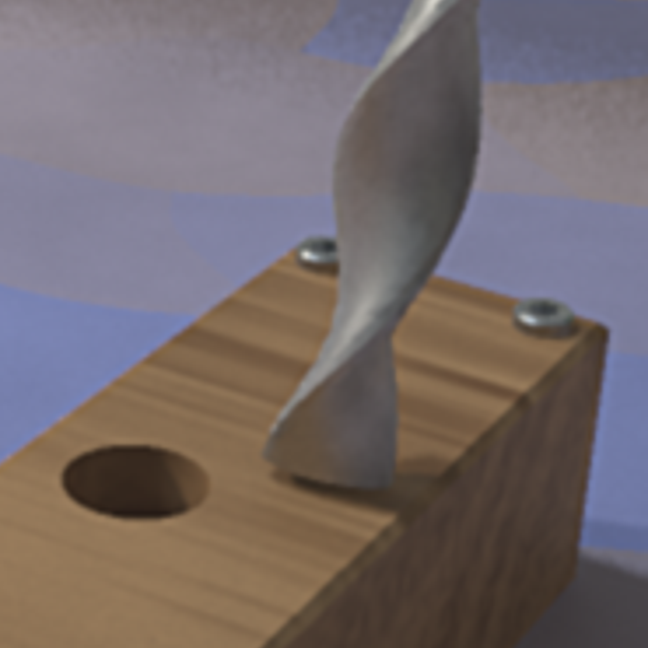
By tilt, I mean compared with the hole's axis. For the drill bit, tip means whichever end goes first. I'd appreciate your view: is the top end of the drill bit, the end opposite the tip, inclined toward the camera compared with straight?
No
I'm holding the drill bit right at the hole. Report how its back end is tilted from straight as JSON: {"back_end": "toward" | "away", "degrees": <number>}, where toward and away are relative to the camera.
{"back_end": "away", "degrees": 4.2}
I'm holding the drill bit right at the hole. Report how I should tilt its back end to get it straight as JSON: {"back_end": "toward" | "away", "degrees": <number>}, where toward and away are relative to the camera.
{"back_end": "toward", "degrees": 4.2}
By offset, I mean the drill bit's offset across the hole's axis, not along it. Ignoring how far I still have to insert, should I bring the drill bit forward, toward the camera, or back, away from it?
I should bring it forward.
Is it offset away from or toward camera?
Away
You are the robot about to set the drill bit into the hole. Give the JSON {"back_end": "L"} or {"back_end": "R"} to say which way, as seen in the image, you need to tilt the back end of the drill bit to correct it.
{"back_end": "L"}
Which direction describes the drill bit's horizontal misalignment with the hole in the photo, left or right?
Right
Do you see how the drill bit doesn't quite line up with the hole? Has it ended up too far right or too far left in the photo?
It's ended up too far right.
